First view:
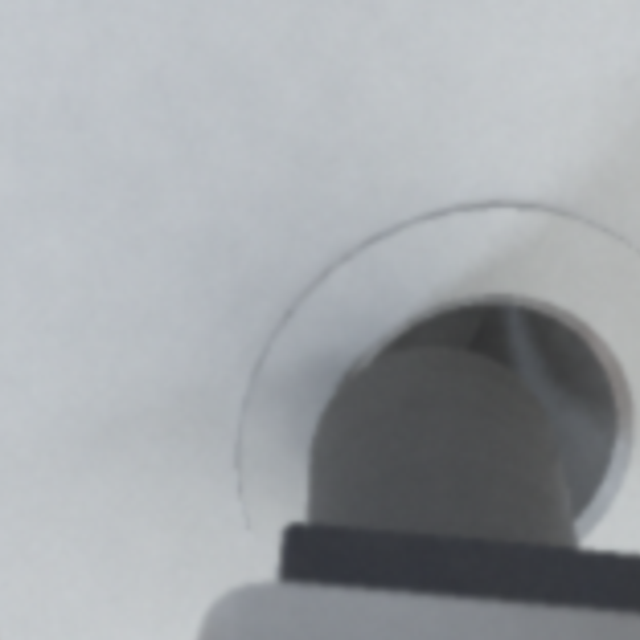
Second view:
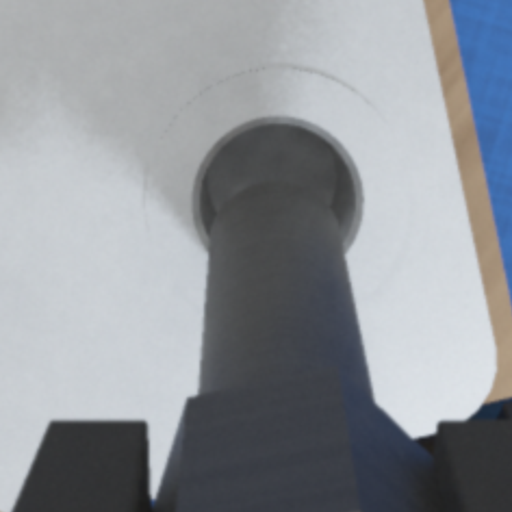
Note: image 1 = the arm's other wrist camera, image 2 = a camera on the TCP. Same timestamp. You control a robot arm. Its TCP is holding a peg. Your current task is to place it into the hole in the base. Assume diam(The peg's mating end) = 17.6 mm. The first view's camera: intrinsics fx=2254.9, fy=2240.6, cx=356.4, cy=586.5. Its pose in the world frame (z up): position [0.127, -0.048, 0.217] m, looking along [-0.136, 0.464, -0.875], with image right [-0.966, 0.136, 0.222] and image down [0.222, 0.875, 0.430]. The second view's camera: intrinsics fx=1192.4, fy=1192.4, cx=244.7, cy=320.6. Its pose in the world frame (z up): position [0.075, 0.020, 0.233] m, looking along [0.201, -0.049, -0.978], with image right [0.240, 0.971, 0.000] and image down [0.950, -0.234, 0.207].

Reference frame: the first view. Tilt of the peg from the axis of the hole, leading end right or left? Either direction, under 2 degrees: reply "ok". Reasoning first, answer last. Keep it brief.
Leading end at (432, 454)
10 mm back along its center line: (437, 508)
If it were straight, that would be at (469, 509)
The difference has a component of 31.9 px left
At about 14.36 px/mm, that's 31.9 / 14.36 = 2.2 mm
Its back end leans asin(2.2 / 10) = 13° that way, so its leading end points right
=> right
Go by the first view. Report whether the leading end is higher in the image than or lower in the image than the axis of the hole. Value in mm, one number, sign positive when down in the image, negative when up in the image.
-0.9
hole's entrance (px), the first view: (482, 446)
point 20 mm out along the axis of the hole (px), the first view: (565, 560)
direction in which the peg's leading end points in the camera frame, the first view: [0.00, -0.42, 0.91]
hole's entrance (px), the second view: (277, 203)
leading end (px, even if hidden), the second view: (274, 239)
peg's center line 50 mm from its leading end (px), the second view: (286, 424)
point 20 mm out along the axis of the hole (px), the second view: (282, 221)
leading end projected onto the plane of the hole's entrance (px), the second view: (274, 236)
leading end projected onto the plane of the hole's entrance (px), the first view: (423, 440)
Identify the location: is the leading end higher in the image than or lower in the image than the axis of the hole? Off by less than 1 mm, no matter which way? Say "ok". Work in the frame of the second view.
lower
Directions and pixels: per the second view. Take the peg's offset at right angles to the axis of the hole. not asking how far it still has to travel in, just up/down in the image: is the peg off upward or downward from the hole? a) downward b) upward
a
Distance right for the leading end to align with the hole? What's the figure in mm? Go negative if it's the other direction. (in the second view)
+0.4
